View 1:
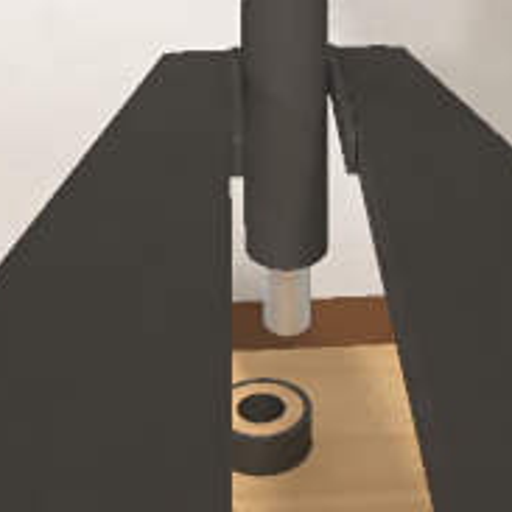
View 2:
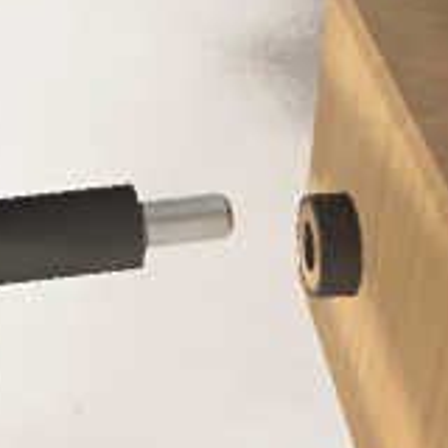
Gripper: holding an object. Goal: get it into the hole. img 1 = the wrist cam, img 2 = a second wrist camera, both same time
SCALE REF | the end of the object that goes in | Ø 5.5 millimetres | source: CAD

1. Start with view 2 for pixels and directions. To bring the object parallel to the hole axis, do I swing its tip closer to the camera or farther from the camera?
closer
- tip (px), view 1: (287, 326)
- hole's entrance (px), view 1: (261, 408)
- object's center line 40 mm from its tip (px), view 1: (284, 17)
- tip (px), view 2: (229, 215)
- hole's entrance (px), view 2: (309, 246)
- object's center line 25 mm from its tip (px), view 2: (15, 239)
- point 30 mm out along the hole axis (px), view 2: (51, 261)
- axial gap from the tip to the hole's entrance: 9.0 mm
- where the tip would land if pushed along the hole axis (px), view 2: (307, 210)
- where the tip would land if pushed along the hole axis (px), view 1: (288, 394)

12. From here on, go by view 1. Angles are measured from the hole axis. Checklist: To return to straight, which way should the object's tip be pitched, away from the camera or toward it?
The tip should be pitched 5° toward the camera.

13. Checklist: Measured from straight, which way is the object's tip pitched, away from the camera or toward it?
The tip is pitched 5° away from the camera.
